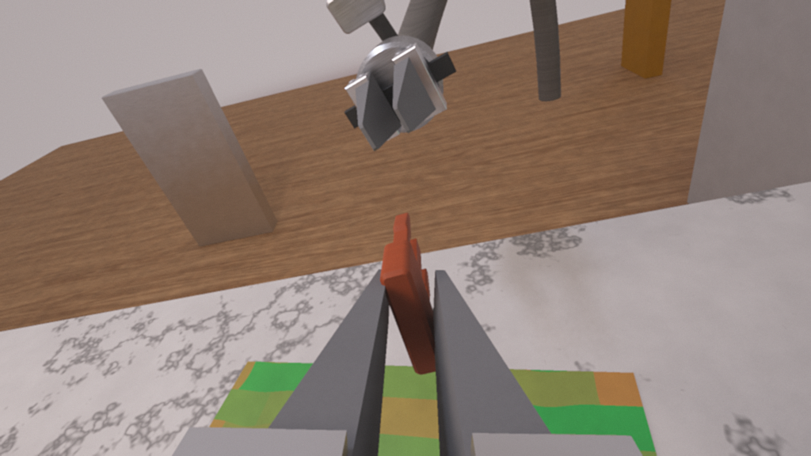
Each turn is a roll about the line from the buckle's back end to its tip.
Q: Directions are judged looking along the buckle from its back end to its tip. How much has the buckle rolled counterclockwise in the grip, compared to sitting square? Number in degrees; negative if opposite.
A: 17
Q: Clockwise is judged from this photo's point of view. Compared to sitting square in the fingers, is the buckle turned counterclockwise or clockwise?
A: Counterclockwise
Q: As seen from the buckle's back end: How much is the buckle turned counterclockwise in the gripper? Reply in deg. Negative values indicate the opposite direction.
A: 17
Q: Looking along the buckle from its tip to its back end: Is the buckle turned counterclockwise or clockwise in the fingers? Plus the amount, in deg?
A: Clockwise, 17 deg
